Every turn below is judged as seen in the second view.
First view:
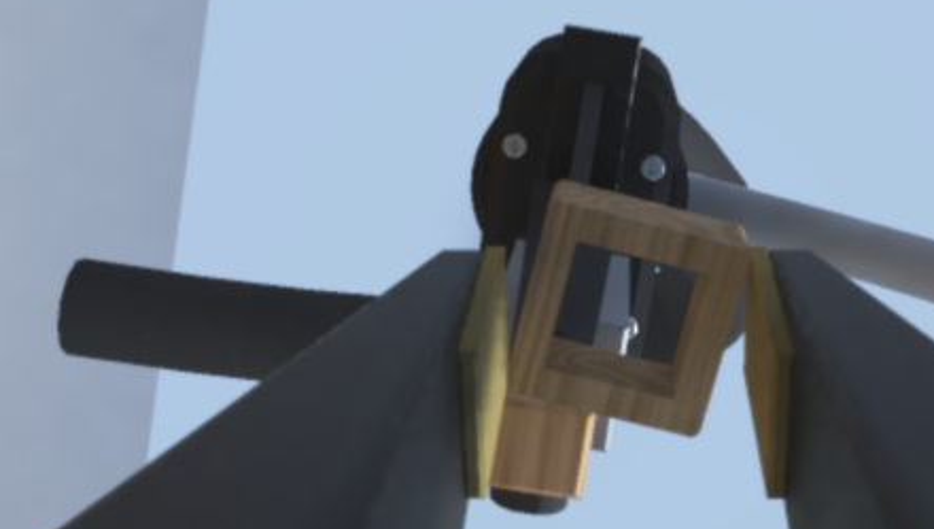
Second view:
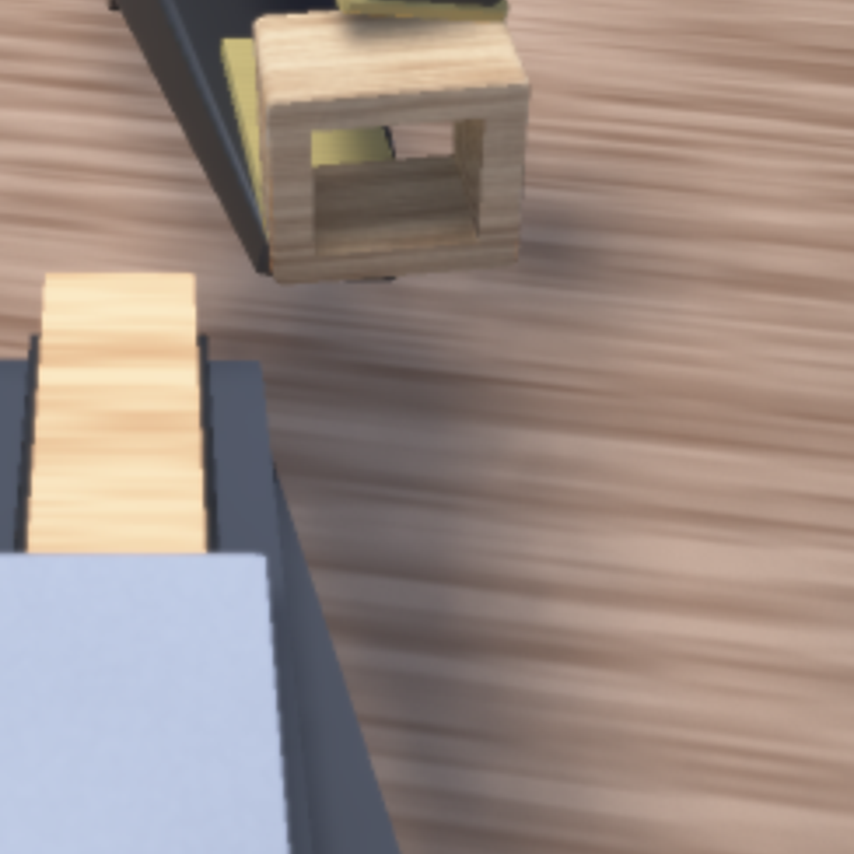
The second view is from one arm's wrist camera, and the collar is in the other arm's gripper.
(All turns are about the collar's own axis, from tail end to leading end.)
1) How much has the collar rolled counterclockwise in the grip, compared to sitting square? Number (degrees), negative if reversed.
15

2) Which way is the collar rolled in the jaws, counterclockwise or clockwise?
Counterclockwise

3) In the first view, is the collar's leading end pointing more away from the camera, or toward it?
Away
